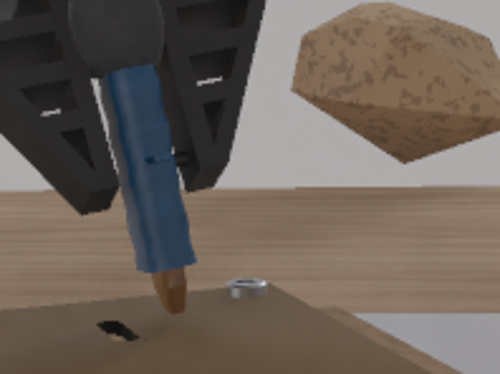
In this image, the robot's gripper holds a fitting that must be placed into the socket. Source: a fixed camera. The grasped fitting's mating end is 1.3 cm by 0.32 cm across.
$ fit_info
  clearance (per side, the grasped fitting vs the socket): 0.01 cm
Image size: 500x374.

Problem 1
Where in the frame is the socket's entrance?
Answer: x=117, y=330

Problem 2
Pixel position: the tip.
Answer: x=175, y=311

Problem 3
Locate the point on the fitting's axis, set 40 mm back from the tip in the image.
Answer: x=114, y=18

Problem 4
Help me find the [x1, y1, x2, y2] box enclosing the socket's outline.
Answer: [96, 320, 139, 341]

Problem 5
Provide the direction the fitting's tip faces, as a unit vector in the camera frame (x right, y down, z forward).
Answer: [0.20, 0.98, 0.08]

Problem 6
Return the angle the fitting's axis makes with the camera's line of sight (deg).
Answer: 85°

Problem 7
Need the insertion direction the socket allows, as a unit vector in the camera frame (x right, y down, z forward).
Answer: [0.04, 0.98, 0.21]

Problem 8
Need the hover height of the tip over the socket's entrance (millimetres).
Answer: 2 mm

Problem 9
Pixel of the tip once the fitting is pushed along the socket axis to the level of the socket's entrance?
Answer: x=176, y=323

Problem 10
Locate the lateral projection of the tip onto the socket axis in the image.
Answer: x=116, y=319

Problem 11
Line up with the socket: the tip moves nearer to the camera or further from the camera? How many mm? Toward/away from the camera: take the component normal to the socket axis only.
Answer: Nearer, 3 mm

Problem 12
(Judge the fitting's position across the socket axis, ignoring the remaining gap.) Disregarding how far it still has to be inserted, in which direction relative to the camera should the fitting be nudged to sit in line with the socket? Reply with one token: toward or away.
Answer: toward

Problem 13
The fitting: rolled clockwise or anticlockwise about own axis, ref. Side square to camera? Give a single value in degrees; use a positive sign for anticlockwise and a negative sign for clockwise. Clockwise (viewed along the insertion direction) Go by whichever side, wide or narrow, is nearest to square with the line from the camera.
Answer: 8

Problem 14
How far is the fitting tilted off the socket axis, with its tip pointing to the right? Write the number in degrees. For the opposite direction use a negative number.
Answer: 9

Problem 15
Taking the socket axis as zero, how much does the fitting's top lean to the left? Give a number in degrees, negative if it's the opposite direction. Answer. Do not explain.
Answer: 9

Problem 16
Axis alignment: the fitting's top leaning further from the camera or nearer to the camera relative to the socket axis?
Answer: Further

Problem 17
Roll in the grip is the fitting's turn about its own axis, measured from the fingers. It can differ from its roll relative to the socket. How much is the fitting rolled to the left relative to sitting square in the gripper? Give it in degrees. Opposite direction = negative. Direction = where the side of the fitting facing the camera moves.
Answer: 6

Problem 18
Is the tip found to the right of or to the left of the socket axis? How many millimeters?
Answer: Right, 8 mm

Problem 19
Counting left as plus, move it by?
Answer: 8 mm

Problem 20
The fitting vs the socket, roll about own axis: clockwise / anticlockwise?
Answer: Clockwise
